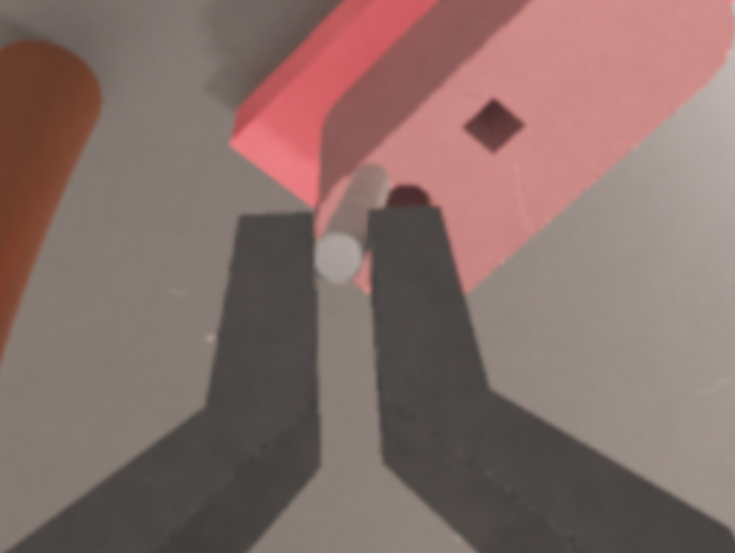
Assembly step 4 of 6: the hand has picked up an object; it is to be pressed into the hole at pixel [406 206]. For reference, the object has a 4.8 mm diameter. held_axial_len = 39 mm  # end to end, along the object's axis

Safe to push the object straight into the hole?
Not yet. Tilt the object's back end 4 degrees right and 21 degrees farther from the camera, pivoting on its tip. Move the object 4 mm right and 9 mm farther from the camera. Then guide it straight in.
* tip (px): (371, 182)
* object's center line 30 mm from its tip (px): (347, 236)
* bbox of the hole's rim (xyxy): [382, 185, 431, 227]
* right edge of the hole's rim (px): (431, 205)
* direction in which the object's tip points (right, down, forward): [0.03, -0.14, 0.99]
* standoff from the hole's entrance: 8 mm
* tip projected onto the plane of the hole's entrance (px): (370, 150)
